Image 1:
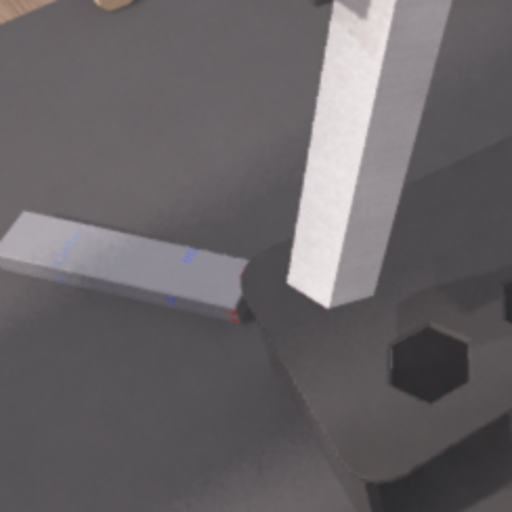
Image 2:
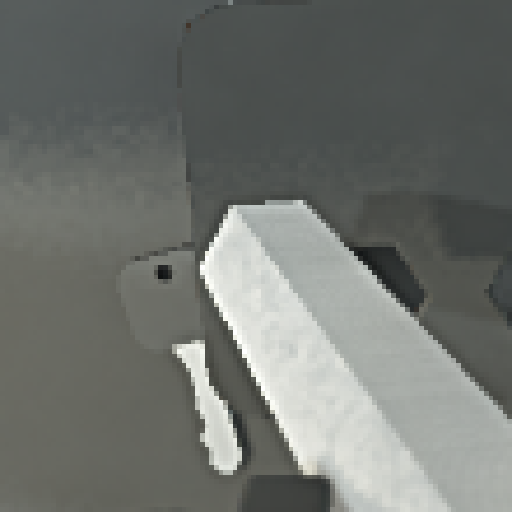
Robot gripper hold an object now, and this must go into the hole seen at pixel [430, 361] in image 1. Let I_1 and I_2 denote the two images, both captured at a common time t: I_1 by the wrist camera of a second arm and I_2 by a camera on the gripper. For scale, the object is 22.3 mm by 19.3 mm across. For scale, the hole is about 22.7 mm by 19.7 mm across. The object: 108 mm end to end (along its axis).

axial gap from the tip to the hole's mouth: 31.2 mm

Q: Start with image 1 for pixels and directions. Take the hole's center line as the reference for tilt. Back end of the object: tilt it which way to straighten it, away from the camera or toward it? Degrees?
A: Toward the camera, 4°

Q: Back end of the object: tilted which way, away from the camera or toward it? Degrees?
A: Away from the camera, 4°
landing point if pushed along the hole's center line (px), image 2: (282, 216)

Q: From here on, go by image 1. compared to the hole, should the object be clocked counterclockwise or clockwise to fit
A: counterclockwise

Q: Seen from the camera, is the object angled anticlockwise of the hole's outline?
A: No
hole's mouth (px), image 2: (366, 299)
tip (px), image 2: (269, 262)
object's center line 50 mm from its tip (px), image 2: (350, 376)
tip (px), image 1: (333, 270)
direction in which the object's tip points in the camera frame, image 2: [-0.31, -0.26, 0.92]
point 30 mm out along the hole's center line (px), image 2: (366, 354)
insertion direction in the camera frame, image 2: [-0.04, -0.24, 0.97]

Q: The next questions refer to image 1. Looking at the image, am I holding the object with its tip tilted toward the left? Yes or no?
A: Yes

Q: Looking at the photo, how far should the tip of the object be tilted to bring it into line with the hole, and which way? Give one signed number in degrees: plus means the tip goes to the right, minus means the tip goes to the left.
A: 15°
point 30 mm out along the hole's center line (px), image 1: (424, 296)
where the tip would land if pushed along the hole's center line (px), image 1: (348, 340)

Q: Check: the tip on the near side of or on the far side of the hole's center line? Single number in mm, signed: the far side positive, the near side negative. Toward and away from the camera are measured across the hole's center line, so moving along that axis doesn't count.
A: 10.3
